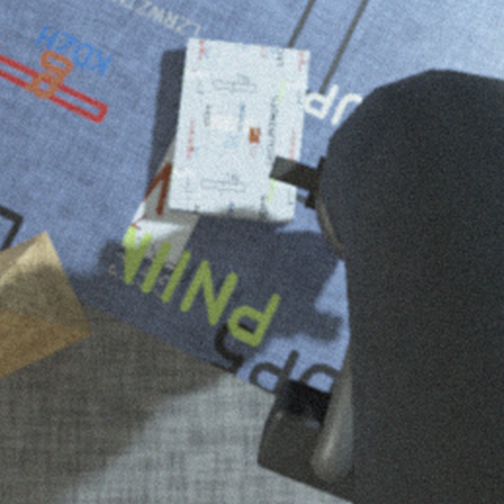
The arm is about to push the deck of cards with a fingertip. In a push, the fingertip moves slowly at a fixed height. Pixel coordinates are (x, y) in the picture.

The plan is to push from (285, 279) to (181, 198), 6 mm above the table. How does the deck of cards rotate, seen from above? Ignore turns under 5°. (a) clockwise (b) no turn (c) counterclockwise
a

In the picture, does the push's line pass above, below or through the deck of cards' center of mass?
Below it

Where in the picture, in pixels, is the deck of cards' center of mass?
(239, 131)

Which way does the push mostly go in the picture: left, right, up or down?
left
